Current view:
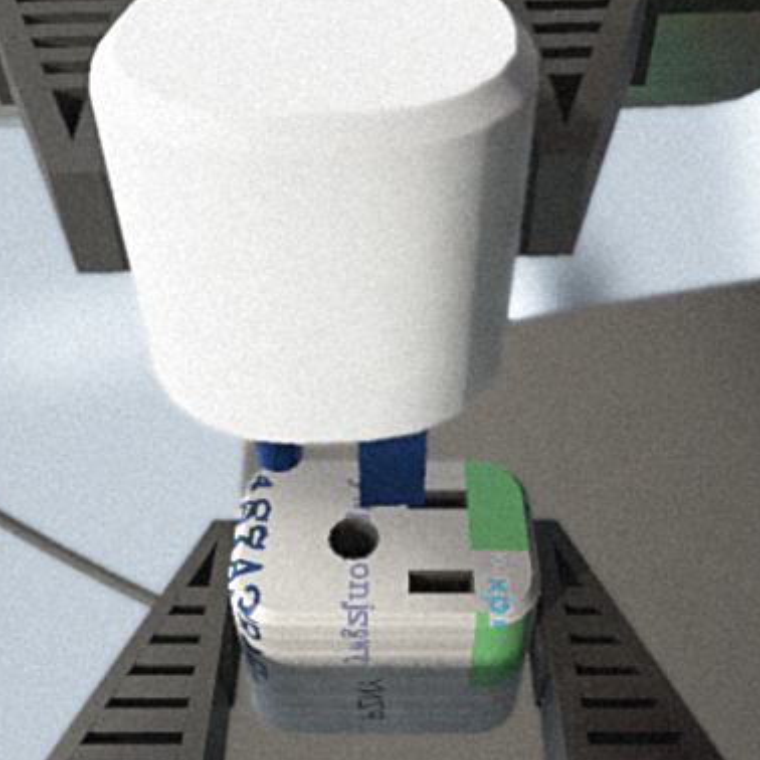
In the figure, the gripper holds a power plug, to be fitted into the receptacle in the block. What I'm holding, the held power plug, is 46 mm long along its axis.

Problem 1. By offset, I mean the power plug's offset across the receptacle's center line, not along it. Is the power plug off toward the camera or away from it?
toward
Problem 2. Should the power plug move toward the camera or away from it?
away
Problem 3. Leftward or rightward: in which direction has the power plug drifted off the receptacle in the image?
Leftward
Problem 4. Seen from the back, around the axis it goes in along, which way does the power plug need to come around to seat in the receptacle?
Clockwise
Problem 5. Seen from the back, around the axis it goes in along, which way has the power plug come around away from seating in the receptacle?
Counterclockwise
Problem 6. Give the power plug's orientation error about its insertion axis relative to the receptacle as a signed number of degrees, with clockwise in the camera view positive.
-4°
